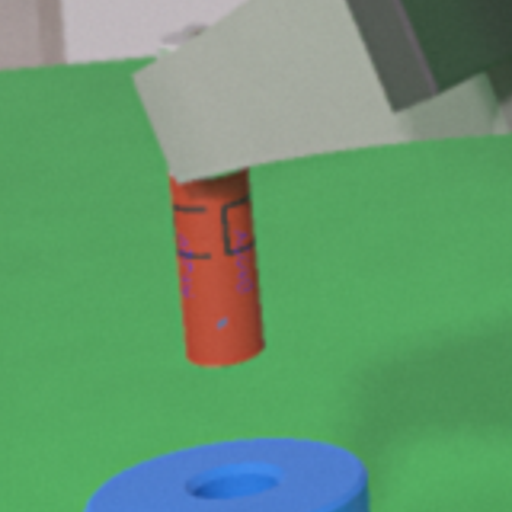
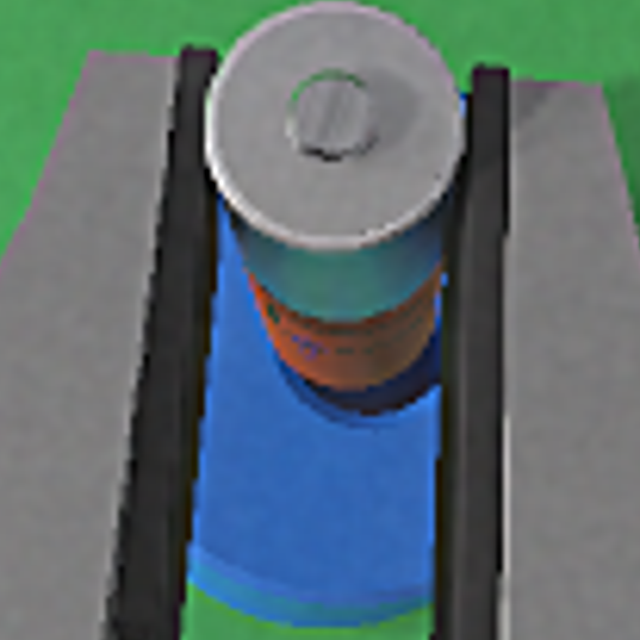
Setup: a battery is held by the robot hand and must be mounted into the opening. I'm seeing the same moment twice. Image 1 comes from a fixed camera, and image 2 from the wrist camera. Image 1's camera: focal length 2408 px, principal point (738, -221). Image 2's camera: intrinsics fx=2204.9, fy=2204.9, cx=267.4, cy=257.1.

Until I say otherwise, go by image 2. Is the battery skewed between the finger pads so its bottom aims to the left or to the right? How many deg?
2° right
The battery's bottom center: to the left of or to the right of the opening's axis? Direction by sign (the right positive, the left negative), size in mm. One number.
-2
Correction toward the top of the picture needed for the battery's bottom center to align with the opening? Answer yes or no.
Yes
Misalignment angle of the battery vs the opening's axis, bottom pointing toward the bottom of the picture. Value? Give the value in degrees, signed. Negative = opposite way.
-1
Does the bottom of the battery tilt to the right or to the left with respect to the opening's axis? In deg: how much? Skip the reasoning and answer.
4° right
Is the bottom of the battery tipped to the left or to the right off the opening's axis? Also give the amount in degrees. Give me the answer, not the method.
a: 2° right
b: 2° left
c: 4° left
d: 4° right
d
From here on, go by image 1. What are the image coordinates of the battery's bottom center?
(226, 353)
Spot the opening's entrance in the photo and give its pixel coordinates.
(235, 480)
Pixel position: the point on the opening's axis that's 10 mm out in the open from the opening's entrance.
(229, 409)
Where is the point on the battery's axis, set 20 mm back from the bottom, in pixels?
(212, 210)
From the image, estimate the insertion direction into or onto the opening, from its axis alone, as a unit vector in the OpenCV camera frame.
[0.06, 1.00, 0.07]
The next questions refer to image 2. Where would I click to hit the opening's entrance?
(371, 330)
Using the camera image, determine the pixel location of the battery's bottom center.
(349, 301)
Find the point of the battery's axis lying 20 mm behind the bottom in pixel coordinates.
(343, 237)
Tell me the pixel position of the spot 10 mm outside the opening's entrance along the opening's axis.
(380, 303)
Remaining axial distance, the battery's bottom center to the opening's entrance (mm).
18 mm
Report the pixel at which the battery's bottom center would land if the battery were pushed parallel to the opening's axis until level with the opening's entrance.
(336, 352)
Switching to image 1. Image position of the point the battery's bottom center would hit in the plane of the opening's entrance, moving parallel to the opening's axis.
(236, 487)
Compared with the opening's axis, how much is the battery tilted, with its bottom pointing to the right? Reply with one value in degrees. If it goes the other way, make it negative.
1
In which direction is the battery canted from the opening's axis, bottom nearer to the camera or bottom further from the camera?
Further
